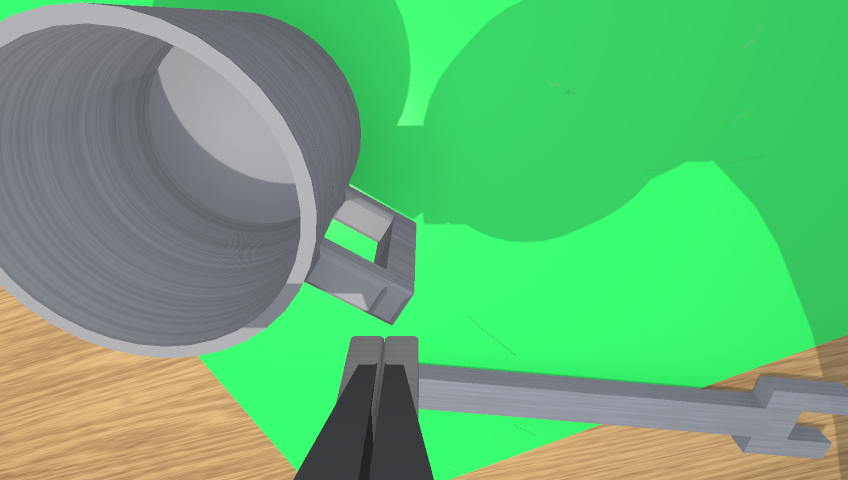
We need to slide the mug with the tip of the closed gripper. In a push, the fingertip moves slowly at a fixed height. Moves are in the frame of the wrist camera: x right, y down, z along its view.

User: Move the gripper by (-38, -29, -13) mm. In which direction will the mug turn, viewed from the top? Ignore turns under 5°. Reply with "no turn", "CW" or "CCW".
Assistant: no turn
